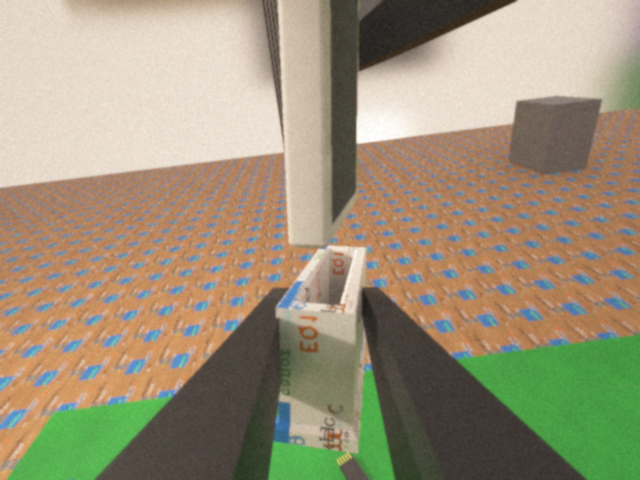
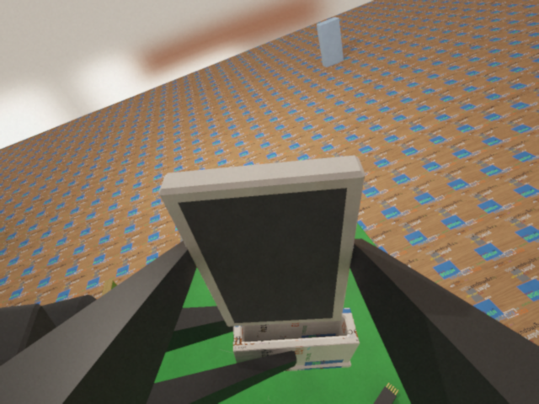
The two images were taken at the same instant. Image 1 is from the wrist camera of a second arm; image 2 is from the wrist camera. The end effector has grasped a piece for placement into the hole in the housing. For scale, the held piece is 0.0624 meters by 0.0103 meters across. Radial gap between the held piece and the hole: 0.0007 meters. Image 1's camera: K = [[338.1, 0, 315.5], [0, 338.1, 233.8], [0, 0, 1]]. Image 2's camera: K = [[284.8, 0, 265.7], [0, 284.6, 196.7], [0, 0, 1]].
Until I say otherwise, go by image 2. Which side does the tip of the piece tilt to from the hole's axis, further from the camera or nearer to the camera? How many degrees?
1° further

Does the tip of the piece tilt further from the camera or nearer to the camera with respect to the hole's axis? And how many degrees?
1° further

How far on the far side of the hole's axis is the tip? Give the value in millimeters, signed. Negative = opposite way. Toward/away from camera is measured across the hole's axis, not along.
-1.5

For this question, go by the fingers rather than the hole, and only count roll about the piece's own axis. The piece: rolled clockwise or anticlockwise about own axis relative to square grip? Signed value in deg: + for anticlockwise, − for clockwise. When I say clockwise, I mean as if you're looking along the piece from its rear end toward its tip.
0

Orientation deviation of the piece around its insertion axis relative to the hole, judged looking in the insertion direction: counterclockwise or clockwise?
clockwise

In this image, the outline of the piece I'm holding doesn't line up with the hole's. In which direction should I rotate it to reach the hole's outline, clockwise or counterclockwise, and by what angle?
Counterclockwise, 3°.

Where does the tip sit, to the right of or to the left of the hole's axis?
Left

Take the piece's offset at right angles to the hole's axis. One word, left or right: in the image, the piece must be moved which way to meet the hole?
right

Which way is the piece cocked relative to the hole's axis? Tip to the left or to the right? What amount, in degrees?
5° right

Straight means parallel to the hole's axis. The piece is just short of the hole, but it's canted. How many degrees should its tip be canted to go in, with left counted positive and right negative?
+5°
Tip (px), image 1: (330, 219)
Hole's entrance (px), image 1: (333, 268)
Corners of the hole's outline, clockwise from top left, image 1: (329, 248), (355, 249), (339, 303), (297, 300)
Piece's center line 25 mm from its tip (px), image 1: (330, 141)
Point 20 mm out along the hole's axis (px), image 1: (333, 214)
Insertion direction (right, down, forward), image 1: [0.00, 0.98, 0.19]
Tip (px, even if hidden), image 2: (283, 315)
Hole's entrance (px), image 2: (294, 328)
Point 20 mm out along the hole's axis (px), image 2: (296, 313)
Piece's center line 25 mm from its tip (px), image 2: (279, 293)
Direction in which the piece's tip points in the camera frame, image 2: [0.11, 0.71, 0.69]
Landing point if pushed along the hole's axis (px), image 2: (282, 329)
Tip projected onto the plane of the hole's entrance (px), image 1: (330, 274)

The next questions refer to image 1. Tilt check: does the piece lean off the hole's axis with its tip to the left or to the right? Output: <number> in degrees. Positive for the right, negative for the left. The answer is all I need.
+1
